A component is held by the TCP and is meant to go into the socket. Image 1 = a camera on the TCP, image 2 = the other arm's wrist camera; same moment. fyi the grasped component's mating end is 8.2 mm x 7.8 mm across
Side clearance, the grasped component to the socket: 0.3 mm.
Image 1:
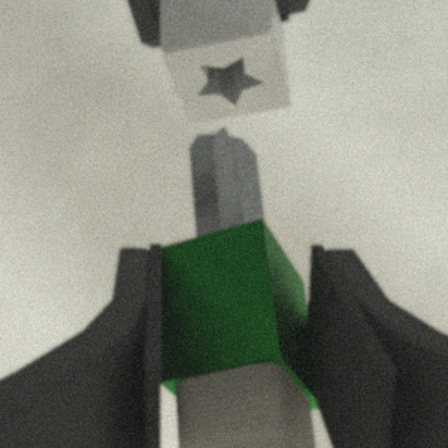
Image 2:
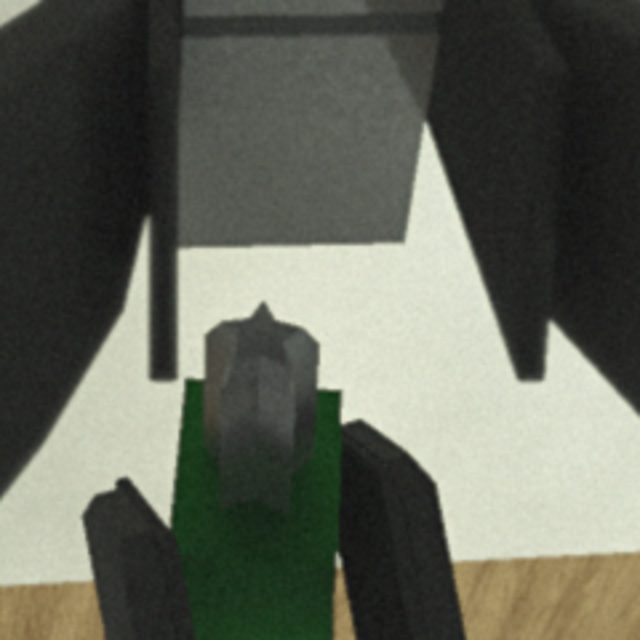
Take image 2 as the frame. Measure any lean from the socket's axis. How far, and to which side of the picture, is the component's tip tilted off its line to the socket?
2° to the left
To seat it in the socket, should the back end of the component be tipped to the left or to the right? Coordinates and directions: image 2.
left
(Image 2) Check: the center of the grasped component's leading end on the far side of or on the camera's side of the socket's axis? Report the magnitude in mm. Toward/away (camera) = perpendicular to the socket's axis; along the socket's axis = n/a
Camera's side, 4 mm
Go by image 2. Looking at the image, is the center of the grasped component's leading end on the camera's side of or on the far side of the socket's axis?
Camera's side
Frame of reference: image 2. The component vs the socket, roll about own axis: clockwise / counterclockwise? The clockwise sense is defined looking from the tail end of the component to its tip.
Counterclockwise
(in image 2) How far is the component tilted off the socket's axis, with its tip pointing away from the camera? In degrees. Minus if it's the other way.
-3
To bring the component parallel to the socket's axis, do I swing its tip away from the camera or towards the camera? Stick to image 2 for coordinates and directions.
Away
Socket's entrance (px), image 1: (228, 81)
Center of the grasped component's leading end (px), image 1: (218, 141)
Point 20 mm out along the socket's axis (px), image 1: (234, 204)
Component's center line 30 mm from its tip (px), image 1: (241, 369)
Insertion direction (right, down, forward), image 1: [0.00, -0.83, 0.56]
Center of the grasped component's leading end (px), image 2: (261, 334)
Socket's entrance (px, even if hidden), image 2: (279, 161)
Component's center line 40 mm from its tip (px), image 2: (253, 609)
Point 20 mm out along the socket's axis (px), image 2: (262, 346)
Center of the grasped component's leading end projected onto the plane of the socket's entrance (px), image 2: (272, 207)
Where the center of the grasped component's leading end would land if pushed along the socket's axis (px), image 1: (215, 62)
